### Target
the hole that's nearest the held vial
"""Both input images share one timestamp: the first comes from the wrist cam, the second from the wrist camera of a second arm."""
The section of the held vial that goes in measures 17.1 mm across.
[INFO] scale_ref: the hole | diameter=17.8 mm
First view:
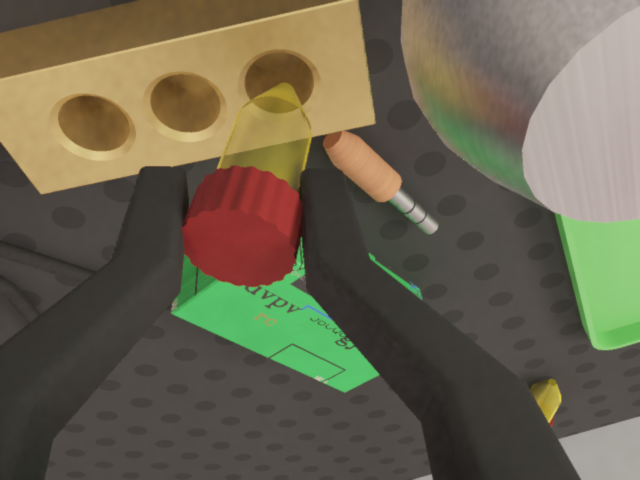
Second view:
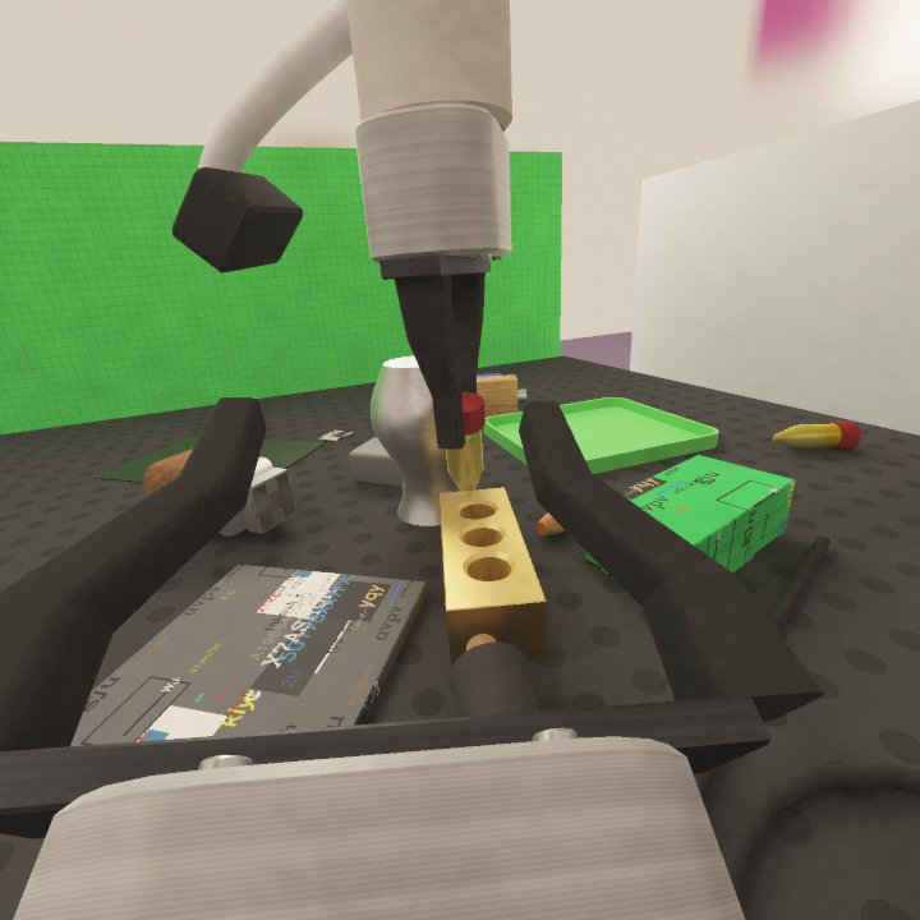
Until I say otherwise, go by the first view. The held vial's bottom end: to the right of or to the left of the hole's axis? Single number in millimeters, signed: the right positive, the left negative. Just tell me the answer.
1.3

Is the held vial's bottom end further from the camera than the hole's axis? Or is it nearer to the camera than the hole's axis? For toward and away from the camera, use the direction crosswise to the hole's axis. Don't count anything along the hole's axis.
Nearer

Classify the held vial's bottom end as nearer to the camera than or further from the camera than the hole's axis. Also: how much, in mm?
Nearer, 4.1 mm

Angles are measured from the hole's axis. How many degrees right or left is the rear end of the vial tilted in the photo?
13° left.
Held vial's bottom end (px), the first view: (285, 90)
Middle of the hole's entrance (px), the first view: (279, 87)
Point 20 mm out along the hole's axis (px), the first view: (283, 136)
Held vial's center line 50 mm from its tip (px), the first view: (239, 246)
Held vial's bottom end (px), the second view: (468, 494)
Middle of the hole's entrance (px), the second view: (476, 509)
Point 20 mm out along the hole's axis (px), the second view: (474, 472)
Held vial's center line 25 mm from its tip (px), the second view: (464, 452)
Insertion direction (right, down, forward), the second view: [0.07, 0.93, 0.36]
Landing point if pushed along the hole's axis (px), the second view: (468, 507)
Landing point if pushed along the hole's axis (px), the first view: (283, 73)
